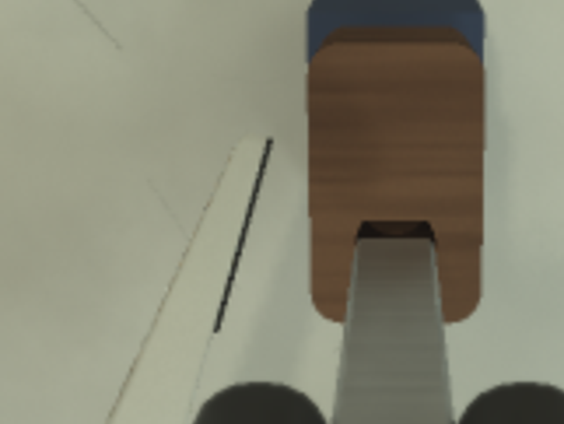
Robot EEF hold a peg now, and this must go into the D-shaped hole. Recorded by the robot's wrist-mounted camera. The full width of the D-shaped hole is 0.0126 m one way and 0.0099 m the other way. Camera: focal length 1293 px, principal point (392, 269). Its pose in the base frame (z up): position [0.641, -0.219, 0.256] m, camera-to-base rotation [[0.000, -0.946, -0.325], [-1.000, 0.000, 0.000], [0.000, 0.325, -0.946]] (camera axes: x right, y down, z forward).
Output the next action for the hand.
It's lined up and straight, so push it straight in.
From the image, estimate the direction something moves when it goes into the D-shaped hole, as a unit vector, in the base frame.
[-0.07, 0.00, -1.00]
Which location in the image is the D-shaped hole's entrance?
(395, 243)
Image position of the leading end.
(394, 259)
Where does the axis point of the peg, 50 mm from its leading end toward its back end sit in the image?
(393, 371)
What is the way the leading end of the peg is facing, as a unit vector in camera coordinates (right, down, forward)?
[0.00, -0.26, 0.97]
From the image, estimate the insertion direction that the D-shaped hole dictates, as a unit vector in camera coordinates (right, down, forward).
[0.00, -0.26, 0.97]
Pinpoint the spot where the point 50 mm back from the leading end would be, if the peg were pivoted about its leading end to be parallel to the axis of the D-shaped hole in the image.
(395, 370)
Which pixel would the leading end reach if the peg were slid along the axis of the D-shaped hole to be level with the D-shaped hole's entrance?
(394, 243)
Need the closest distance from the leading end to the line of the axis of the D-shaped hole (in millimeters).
0.1 mm
